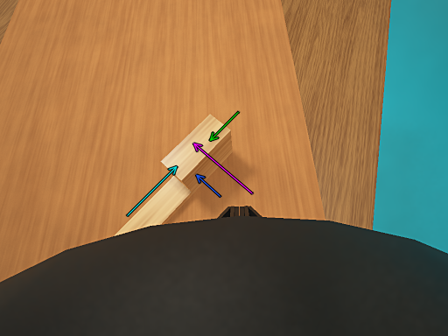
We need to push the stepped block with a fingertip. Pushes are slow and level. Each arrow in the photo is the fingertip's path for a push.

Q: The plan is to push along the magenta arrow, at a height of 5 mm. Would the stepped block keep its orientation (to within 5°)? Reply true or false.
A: false
